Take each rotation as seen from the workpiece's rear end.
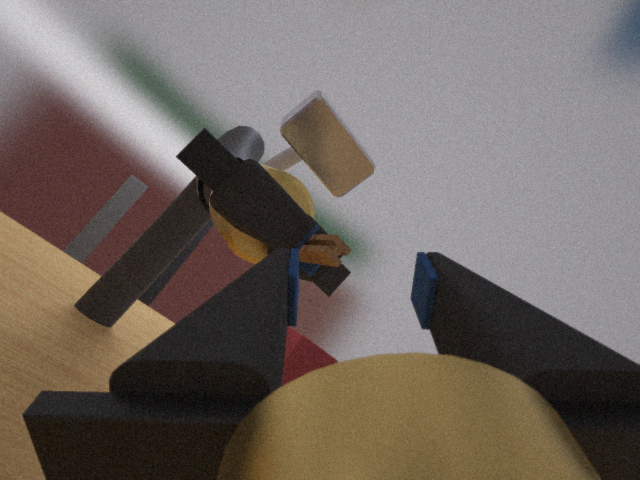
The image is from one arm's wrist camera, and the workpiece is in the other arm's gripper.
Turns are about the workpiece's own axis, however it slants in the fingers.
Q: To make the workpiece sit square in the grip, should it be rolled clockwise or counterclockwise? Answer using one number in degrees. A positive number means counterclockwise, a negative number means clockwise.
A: -4
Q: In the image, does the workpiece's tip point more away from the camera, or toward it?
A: Toward
